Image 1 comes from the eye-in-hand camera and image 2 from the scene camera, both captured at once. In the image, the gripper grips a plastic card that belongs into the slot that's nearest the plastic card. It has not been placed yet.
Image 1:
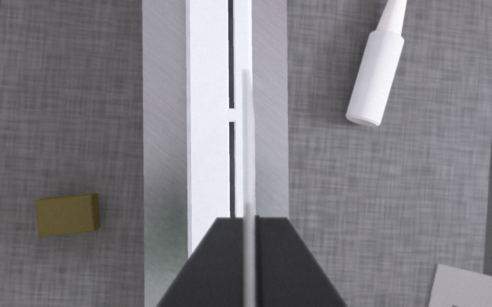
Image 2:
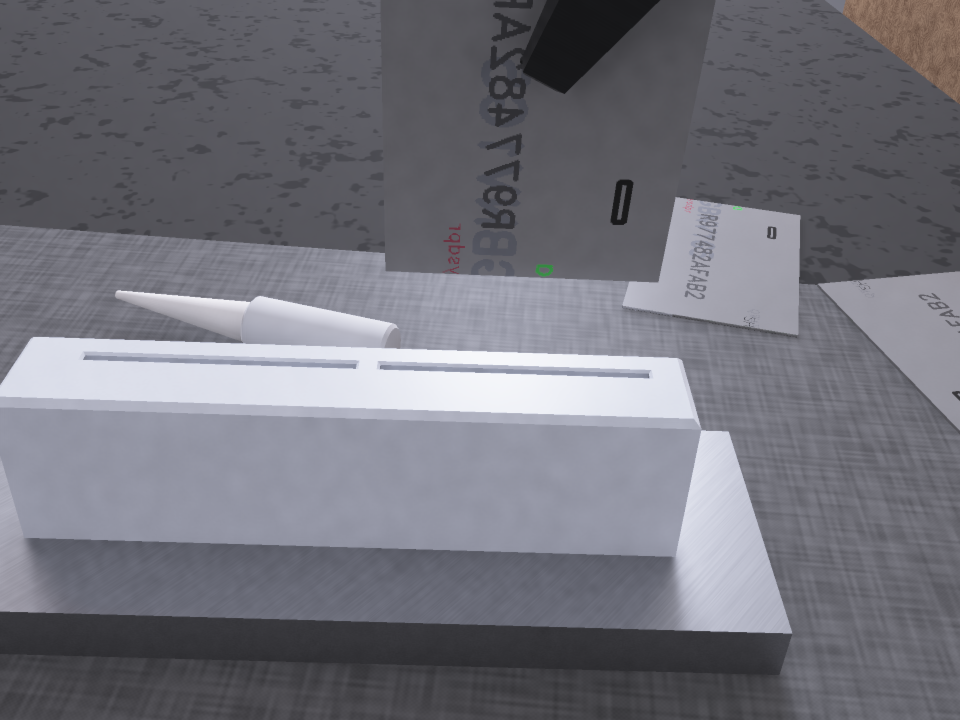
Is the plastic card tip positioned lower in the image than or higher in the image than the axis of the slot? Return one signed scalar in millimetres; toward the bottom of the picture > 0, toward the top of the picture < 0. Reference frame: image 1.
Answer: 0.4
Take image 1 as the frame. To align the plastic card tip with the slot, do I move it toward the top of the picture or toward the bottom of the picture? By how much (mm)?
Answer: up, 0.4 mm
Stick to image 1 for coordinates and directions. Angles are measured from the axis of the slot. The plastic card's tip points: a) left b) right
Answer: b
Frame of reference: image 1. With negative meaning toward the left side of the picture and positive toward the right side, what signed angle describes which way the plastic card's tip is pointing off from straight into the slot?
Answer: +7°
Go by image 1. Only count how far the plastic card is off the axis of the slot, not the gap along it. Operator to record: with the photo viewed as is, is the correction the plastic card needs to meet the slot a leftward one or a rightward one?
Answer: Leftward
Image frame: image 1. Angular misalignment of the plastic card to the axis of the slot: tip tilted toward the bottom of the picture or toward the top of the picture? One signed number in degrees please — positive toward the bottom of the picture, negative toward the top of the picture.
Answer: -1
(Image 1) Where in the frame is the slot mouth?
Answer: (232, 198)
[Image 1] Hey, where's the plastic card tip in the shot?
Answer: (254, 205)
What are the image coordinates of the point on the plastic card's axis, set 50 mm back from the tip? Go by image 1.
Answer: (251, 237)
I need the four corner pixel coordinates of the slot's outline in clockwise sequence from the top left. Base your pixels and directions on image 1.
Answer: (229, 122), (234, 122), (235, 273), (230, 274)
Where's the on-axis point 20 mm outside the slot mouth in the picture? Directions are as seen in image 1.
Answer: (236, 204)
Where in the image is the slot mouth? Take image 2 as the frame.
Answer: (515, 369)
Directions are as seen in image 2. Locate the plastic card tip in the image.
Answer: (522, 276)
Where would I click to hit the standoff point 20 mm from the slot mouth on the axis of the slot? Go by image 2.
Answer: (521, 284)
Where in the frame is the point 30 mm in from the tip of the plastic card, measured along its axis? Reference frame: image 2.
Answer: (534, 141)
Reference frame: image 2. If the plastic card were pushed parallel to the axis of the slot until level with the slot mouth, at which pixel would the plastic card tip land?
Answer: (516, 354)
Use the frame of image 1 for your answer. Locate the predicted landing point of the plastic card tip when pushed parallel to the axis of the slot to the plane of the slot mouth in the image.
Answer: (247, 199)
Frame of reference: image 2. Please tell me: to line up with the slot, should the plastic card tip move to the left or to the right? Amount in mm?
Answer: left, 0.1 mm
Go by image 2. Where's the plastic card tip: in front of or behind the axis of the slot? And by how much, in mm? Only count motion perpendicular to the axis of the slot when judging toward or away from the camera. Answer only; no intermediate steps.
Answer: behind, 5.6 mm
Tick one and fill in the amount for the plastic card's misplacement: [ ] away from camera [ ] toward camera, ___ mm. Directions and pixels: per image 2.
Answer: Away from camera, 5.6 mm
